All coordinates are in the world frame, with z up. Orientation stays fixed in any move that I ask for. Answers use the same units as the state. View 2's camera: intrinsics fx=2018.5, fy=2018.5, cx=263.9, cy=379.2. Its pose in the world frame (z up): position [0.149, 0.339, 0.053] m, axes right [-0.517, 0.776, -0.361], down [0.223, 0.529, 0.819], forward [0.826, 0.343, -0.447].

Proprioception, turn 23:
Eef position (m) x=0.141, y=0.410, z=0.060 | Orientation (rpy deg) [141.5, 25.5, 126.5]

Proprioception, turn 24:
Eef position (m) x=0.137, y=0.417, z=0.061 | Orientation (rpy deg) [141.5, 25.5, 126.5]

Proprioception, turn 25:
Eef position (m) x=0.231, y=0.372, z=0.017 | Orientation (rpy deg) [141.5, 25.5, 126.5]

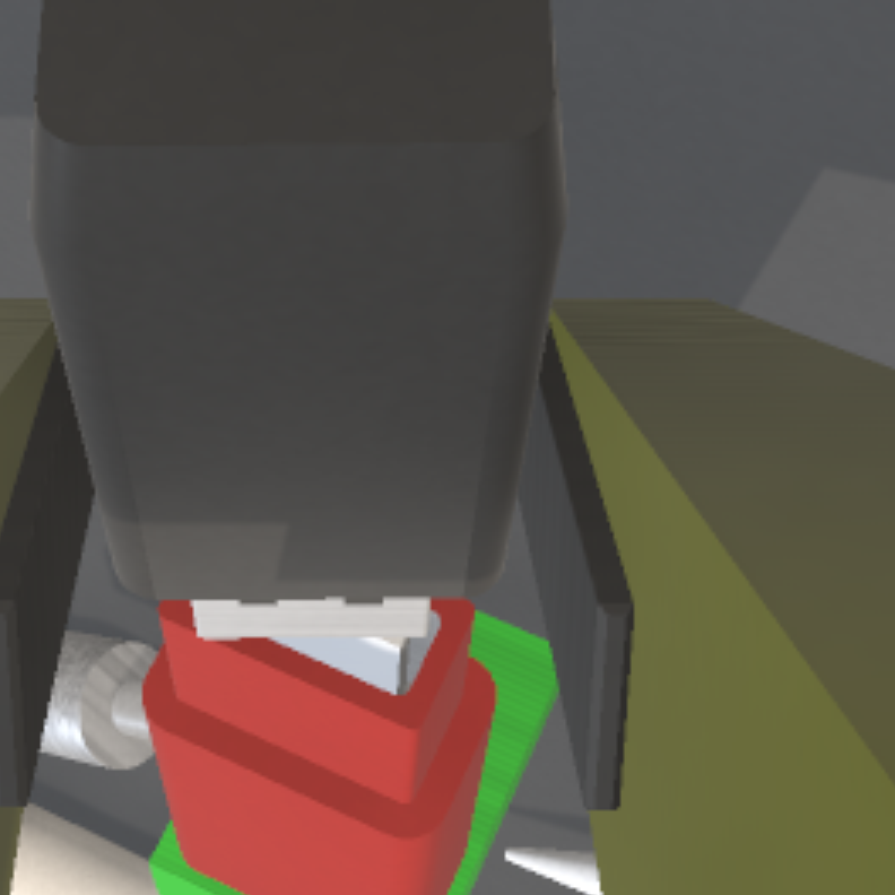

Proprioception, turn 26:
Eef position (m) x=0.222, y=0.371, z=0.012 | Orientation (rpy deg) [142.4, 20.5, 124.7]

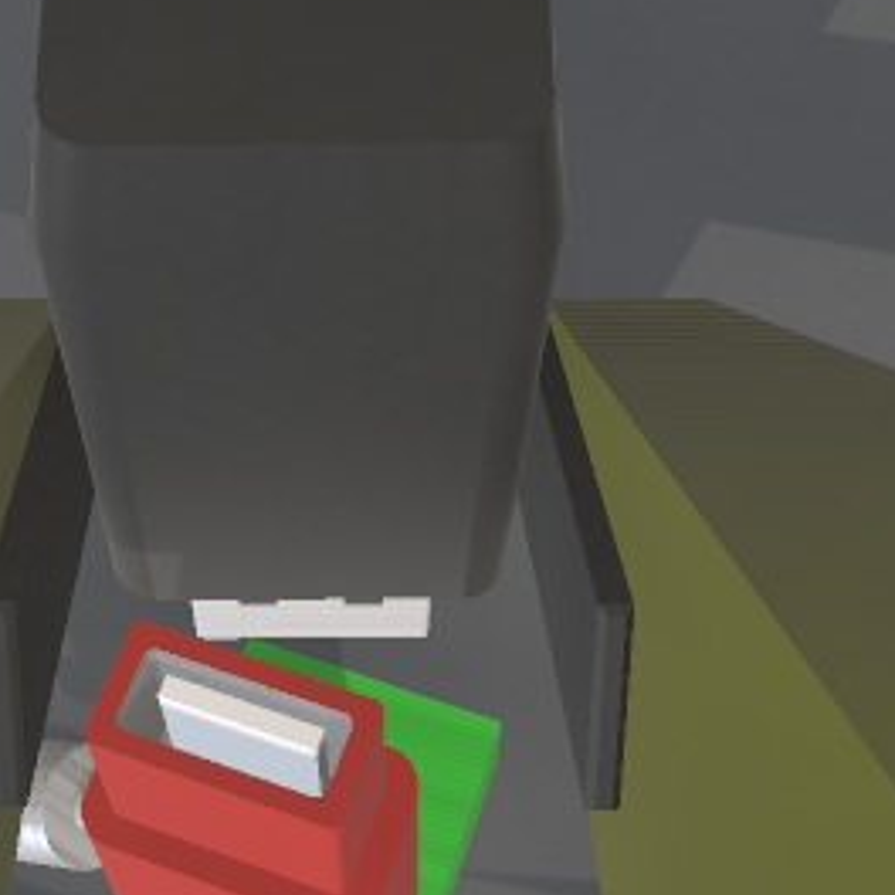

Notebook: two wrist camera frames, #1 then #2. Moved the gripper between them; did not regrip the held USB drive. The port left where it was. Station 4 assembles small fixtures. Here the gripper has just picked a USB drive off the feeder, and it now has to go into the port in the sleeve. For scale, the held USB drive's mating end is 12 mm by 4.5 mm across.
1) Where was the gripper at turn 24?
x=0.137, y=0.417, z=0.061

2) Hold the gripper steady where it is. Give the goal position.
x=0.222, y=0.371, z=0.012
